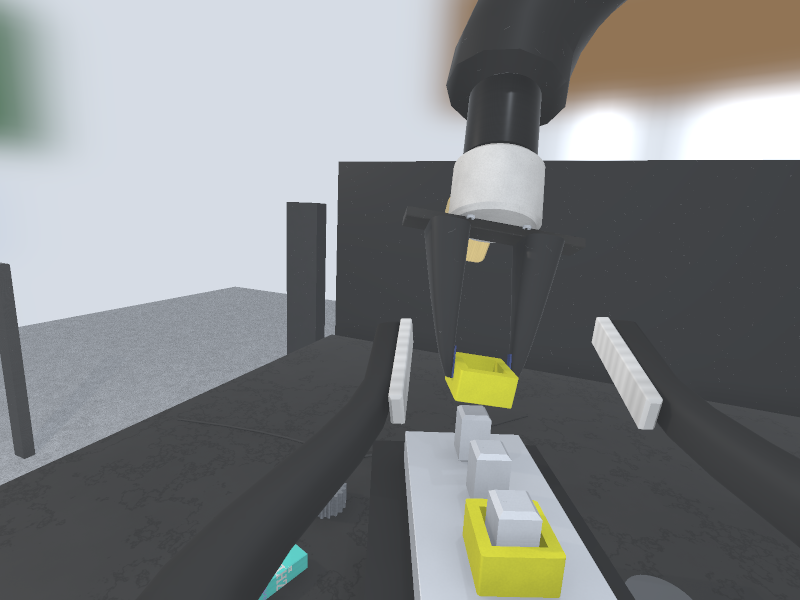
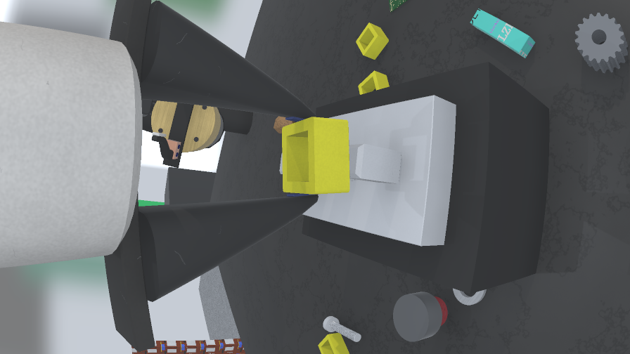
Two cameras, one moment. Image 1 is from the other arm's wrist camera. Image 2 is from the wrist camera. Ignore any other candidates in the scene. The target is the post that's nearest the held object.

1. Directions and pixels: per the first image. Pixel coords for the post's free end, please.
(474,410)
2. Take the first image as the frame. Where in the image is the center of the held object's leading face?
(476,392)
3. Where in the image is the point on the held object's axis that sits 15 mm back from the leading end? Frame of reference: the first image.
(481,367)
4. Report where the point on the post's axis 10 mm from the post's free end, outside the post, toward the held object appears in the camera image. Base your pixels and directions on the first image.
(475,393)
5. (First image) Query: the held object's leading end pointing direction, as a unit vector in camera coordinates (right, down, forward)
[-0.17, 0.97, 0.19]
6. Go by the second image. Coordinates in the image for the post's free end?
(348,160)
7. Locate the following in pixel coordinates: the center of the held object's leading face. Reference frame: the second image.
(330,157)
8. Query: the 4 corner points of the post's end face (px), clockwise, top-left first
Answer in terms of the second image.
(343,148), (357,147), (355,173), (340,173)
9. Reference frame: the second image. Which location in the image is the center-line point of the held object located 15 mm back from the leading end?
(300,157)
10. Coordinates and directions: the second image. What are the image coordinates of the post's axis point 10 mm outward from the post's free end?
(331,157)
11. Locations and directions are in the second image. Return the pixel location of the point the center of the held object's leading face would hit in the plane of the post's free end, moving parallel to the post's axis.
(348,161)
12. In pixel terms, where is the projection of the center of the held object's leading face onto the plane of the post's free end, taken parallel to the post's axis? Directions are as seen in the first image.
(474,410)
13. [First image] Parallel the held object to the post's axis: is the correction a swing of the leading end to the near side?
no
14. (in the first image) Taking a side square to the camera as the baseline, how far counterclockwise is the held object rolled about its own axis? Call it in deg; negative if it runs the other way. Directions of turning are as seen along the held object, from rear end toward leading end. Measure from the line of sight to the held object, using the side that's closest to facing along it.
19
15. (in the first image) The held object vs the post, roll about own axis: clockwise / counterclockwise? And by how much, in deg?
counterclockwise, 2°
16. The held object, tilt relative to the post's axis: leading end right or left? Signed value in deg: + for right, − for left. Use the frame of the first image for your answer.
-7
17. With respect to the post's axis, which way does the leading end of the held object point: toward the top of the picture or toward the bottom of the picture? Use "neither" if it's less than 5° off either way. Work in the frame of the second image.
up
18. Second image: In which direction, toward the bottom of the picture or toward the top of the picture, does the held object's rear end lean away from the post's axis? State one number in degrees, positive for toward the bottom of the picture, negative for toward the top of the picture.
7
